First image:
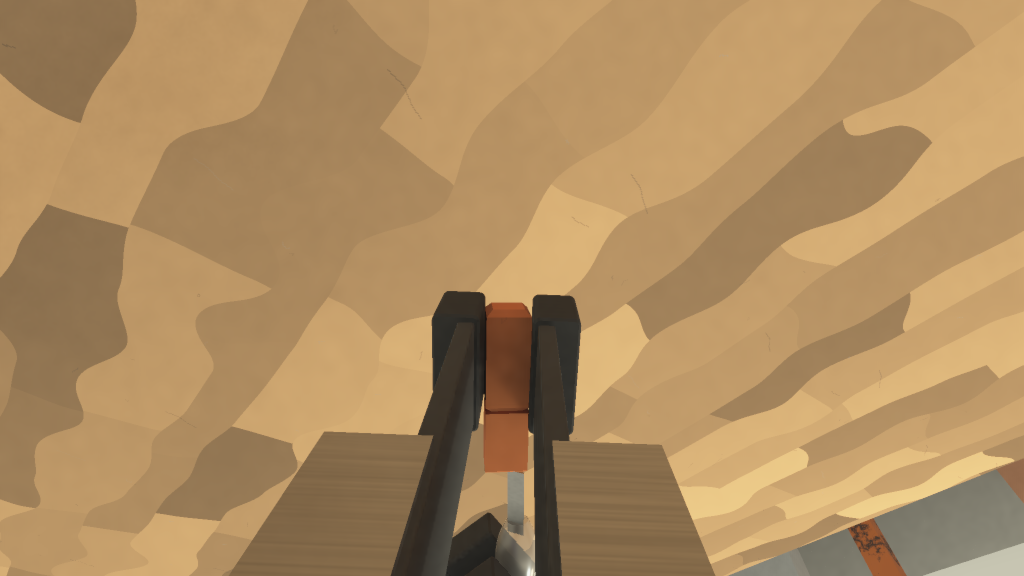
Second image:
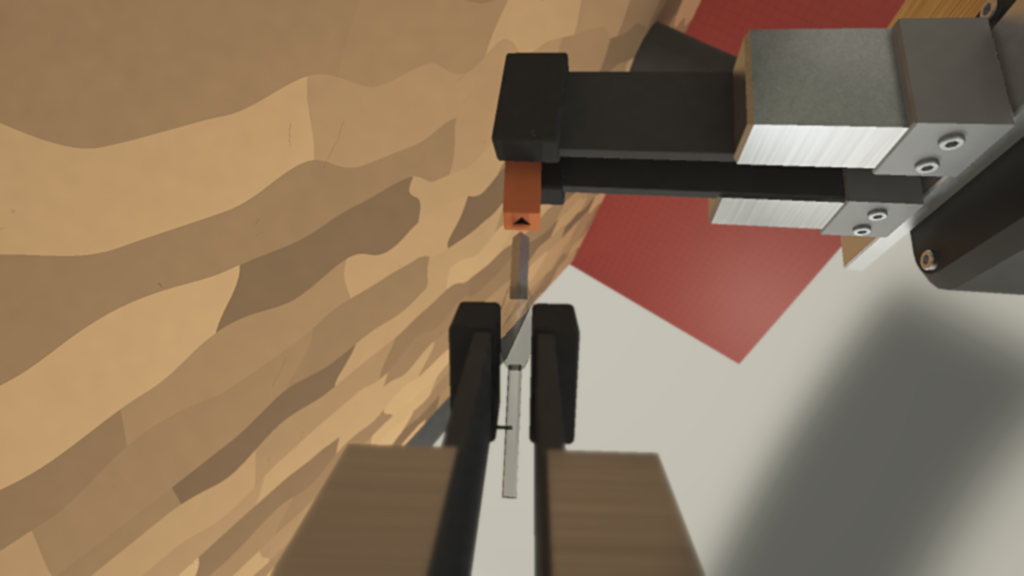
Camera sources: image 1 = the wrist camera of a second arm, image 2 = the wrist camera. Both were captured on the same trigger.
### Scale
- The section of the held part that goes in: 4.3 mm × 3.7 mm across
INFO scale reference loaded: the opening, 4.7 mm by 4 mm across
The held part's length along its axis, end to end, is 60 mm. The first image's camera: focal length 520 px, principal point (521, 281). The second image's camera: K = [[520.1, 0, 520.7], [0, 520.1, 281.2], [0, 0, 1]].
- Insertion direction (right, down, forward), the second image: [0.03, -0.93, 0.36]
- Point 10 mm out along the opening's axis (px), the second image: (520, 259)
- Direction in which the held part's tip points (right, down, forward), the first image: [0.01, -0.98, -0.21]

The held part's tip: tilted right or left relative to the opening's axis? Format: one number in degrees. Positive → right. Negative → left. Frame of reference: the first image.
-1

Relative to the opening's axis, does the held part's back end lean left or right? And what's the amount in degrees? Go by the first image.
1° right
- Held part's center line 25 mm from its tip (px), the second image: (516, 333)
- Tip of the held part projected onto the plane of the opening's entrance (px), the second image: (521, 228)
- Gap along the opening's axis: 2.0 mm
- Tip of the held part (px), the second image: (520, 235)

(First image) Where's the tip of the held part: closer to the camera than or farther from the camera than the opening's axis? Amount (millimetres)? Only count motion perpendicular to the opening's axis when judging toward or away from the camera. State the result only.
0.5 mm farther
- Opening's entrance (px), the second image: (521, 222)
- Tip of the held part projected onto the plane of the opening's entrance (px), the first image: (518, 461)
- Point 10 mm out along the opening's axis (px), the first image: (503, 500)
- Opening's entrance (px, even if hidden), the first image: (504, 462)
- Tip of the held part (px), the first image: (517, 469)
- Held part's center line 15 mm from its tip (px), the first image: (517, 525)

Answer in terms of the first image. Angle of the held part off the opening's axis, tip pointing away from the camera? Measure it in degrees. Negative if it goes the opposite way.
-1

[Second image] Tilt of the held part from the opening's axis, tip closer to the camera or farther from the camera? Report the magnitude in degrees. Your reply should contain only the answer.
1° closer
